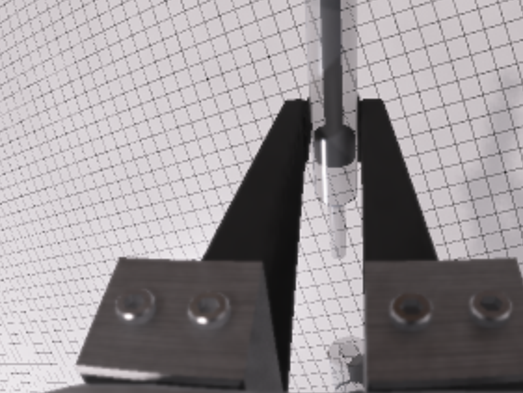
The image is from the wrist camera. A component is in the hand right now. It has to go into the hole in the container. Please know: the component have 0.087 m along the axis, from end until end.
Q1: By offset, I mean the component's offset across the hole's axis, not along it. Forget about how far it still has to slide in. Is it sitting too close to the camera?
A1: No

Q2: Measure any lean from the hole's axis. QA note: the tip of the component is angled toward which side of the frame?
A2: Left

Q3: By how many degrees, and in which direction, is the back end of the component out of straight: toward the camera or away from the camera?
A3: 5°, toward the camera

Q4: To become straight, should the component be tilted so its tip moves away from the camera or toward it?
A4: It should be tilted so its tip moves toward the camera.
